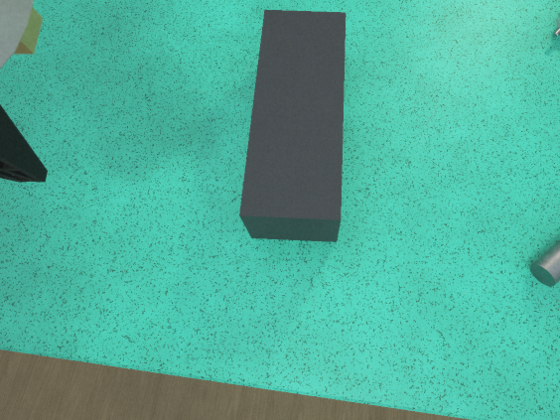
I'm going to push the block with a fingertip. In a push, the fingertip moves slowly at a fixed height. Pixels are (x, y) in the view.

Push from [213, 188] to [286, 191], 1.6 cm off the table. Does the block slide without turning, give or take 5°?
No
